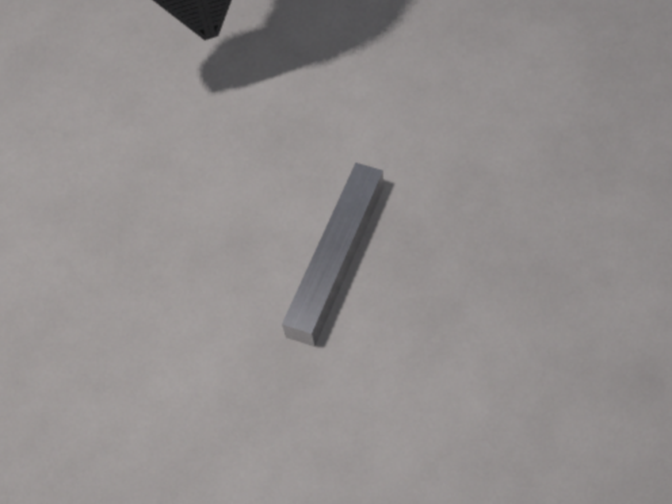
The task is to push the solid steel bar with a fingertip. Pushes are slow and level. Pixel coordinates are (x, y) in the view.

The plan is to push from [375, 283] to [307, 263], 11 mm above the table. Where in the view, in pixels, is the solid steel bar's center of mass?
[335, 251]

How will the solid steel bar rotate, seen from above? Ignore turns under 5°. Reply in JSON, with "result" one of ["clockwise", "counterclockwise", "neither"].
{"result": "clockwise"}
